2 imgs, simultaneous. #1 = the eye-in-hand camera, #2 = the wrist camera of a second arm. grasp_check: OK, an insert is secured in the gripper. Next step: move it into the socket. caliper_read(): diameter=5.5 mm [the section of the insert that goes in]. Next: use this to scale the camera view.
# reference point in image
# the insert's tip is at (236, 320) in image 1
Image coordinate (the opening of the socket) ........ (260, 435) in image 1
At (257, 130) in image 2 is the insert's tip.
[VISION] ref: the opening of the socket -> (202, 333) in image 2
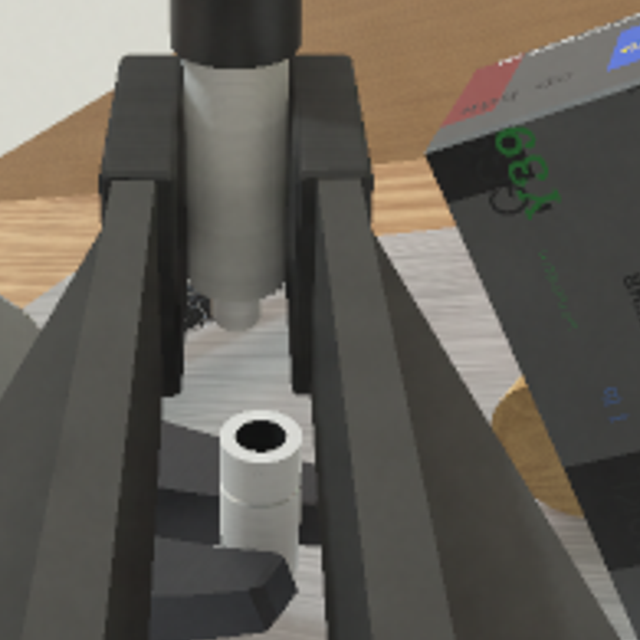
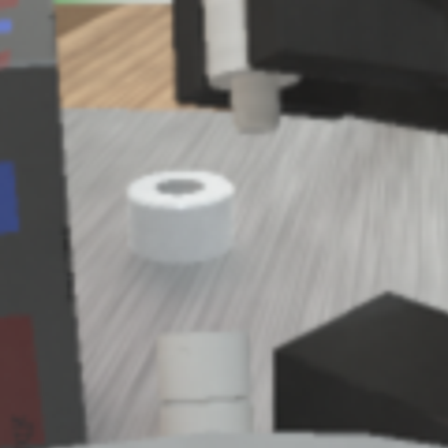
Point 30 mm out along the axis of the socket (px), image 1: (262, 235)
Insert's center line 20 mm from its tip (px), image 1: (236, 164)
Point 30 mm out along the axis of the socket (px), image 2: (190, 73)
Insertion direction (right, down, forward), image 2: [0.04, 0.98, -0.20]
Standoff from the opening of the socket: 23 mm
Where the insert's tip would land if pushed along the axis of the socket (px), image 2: (268, 330)
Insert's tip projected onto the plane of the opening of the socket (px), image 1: (237, 471)
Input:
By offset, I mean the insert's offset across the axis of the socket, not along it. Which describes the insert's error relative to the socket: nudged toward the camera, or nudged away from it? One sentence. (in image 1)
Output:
It's nudged toward the camera.
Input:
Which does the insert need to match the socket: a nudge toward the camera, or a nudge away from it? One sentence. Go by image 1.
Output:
It needs a nudge away from the camera.
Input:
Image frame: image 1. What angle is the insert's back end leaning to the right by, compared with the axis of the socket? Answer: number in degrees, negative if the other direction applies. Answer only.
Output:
0
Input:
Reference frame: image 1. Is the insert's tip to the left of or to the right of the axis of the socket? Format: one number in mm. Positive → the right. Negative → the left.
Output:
-3
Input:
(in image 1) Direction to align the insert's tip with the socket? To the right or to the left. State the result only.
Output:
Right
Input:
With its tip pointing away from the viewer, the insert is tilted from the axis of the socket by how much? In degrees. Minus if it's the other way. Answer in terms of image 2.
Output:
0
